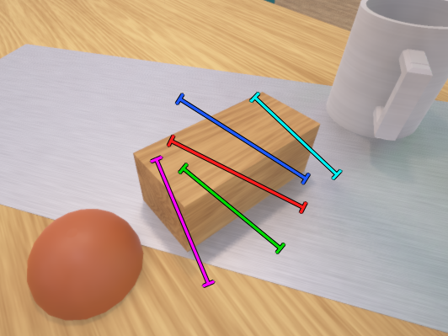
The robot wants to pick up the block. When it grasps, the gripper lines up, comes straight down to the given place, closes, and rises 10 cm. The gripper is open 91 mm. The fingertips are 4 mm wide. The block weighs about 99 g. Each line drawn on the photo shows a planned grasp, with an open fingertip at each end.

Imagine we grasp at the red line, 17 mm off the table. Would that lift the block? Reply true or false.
true
